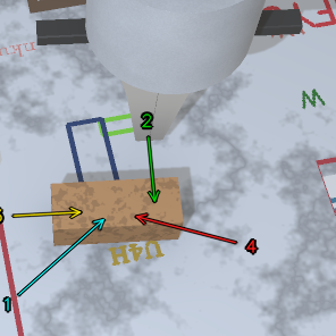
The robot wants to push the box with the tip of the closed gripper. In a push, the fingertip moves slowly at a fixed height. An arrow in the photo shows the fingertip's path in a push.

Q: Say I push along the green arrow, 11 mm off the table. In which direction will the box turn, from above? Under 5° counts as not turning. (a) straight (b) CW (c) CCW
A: b
